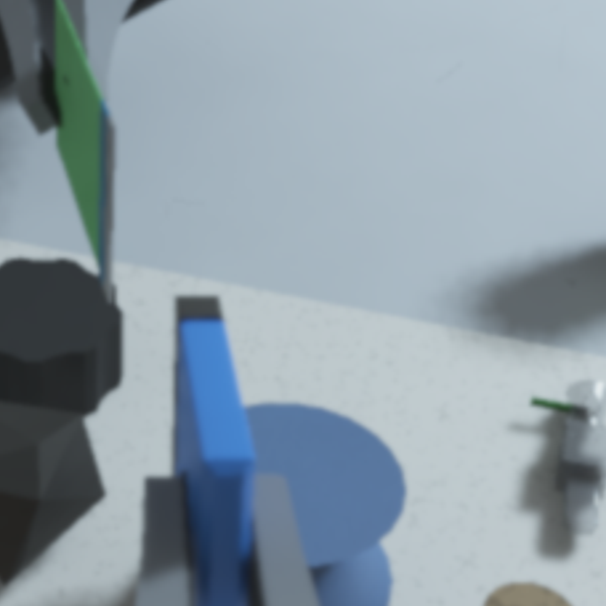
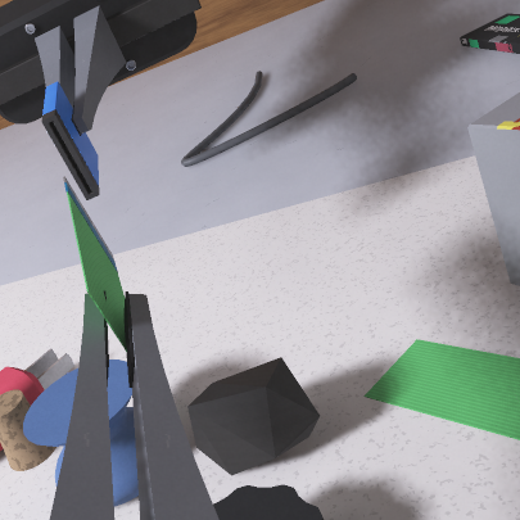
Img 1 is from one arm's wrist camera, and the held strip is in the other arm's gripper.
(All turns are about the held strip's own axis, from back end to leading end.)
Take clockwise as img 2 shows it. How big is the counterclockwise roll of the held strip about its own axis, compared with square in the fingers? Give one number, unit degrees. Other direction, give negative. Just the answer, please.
30

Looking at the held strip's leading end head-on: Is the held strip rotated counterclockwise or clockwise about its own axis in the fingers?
clockwise

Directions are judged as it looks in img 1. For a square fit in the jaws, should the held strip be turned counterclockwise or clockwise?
counterclockwise

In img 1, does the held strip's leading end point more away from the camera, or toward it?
toward
